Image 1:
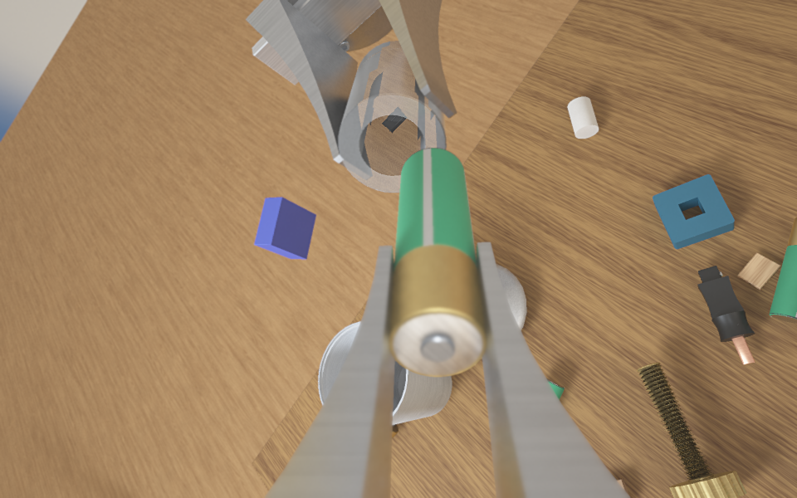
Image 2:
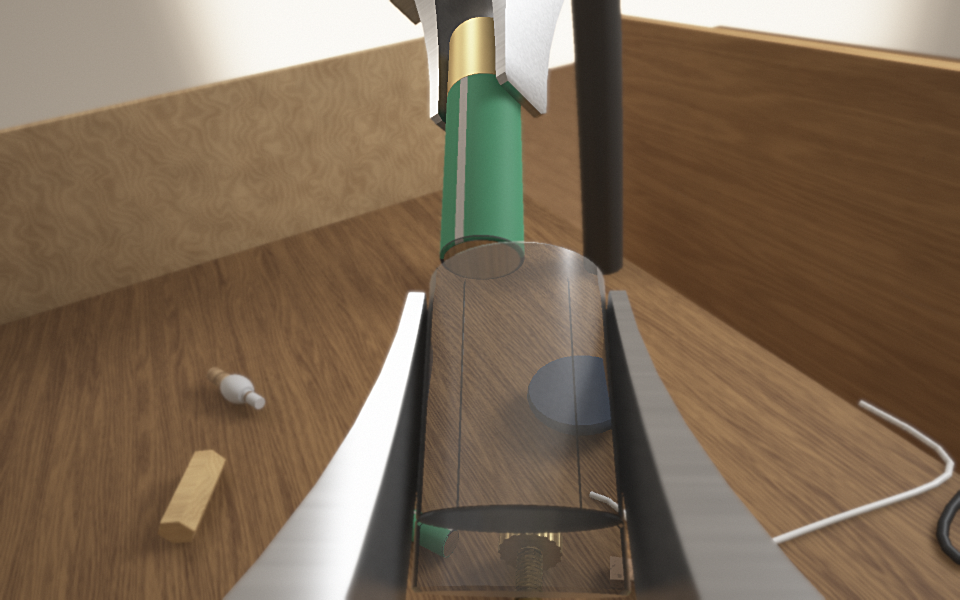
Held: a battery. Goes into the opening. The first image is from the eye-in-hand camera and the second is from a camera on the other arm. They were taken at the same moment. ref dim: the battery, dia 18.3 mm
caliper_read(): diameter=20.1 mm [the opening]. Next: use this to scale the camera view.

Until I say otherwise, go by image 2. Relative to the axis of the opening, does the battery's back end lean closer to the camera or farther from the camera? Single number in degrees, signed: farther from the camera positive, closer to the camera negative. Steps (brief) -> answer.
Tip at (481, 260)
50 mm back along its center line: (483, 88)
If it were straight, that would be at (484, 89)
The difference has a component of 1.8 px closer to the camera
At about 3.02 px/mm, that's 1.8 / 3.02 = 0.6 mm
Its back end leans asin(0.6 / 50) = 1° that way, so its tip points farther from the camera
Answer: -1
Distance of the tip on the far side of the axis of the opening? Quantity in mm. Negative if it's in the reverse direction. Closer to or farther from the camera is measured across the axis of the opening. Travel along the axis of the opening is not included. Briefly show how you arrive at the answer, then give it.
Image 2: tip at (481, 260), opening at (516, 286)
Image 1: tip at (432, 176), opening at (392, 146)
Let g be the gap along the axis, d the offset away from image 2's camera, and s the offset to the right in image 2
s ≈ -7.0 mm
In image 2 it looks 5.8 mm out along the axis: 0.88 g - 0.47 d - 0.02 s = 5.8
In image 1 it looks 7.1 mm out along the axis: 0.44 g + 0.6 d + 0.66 s = 7.1
Solving: g = 12.1 mm, d = 10.6 mm
Answer: 10.6
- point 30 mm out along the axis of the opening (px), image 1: (386, 199)
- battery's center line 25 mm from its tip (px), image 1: (434, 225)
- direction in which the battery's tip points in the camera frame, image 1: [0.04, -0.60, 0.80]
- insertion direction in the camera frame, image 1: [0.04, -0.61, 0.79]
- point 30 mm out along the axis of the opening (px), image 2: (514, 162)
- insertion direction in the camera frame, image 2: [-0.02, 0.89, -0.45]
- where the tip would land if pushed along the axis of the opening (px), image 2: (481, 311)
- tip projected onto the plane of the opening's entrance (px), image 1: (432, 156)
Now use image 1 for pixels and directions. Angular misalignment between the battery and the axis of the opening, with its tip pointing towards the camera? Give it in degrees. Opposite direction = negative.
-1
